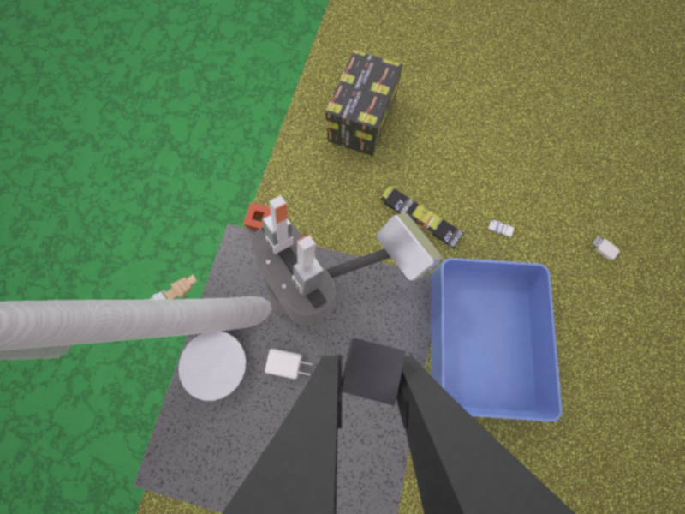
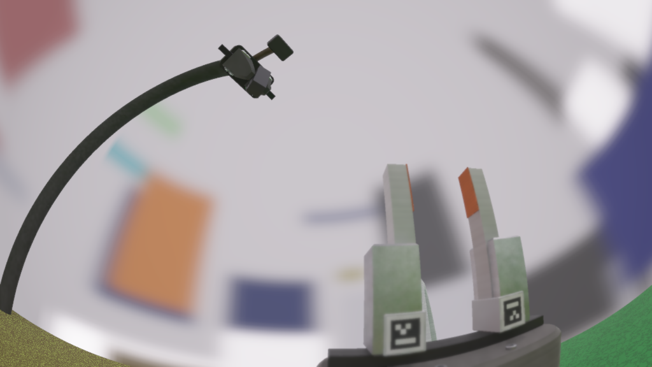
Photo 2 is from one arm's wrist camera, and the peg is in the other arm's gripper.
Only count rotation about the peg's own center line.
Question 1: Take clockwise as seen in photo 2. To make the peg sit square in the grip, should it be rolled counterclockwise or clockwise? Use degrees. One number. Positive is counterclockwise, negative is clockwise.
-13.8
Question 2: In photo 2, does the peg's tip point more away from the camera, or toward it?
Toward
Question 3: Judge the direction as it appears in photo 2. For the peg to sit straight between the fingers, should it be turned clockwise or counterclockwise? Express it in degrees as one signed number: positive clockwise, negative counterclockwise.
13.8
